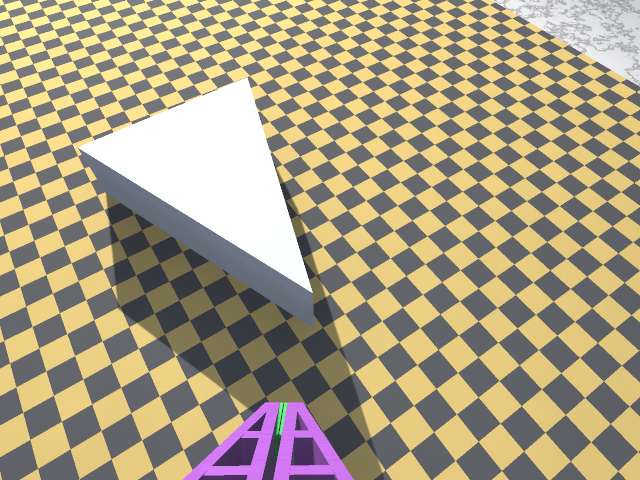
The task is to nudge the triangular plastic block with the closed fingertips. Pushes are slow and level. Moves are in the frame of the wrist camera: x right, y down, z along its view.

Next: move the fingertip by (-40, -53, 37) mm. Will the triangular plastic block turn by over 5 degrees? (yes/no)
no
